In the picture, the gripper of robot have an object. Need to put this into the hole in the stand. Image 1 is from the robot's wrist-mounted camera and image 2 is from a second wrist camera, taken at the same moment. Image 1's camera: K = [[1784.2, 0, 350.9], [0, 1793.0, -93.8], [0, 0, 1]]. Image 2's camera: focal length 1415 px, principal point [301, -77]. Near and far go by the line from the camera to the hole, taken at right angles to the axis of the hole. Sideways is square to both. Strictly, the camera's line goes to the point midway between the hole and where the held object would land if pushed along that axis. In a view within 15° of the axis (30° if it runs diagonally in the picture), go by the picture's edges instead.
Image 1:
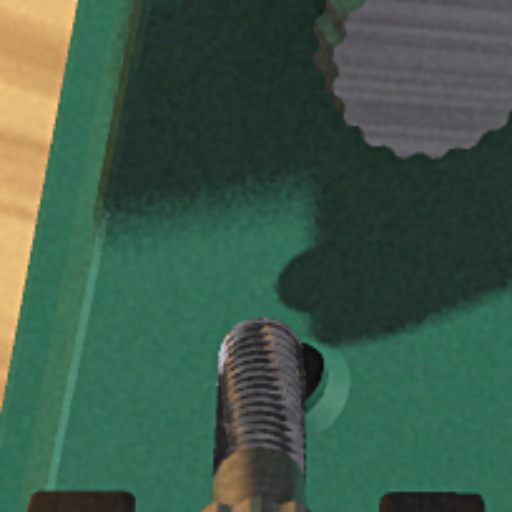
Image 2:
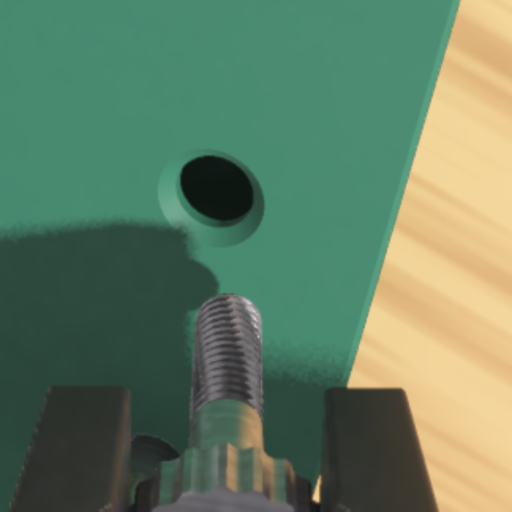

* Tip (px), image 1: [261, 351]
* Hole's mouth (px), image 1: [285, 393]
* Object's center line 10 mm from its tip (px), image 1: [259, 461]
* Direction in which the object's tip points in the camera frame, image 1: [-0.04, -0.35, 0.94]
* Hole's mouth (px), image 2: [210, 198]
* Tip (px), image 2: [228, 319]
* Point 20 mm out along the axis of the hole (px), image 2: [122, 356]
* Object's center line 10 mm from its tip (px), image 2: [226, 409]
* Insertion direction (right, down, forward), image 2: [0.22, -0.32, 0.92]
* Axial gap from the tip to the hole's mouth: 5.0 mm
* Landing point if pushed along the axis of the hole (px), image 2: [245, 282]
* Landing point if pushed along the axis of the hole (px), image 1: [241, 304]
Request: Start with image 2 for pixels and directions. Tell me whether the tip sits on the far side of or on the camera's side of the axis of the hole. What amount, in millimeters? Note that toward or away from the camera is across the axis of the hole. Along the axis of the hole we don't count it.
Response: 5.3 mm to the far side
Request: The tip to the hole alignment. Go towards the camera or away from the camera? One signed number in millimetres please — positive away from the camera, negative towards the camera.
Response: -5.3
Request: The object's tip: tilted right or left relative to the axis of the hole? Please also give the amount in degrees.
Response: 14.0 deg left
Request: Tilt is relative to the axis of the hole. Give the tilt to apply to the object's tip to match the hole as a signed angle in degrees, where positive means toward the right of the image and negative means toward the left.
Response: +14.0°
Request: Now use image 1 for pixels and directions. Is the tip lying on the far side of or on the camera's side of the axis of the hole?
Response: Camera's side
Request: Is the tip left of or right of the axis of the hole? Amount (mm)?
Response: 0.3 mm left
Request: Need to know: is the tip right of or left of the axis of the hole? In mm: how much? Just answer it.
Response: 0.3 mm left
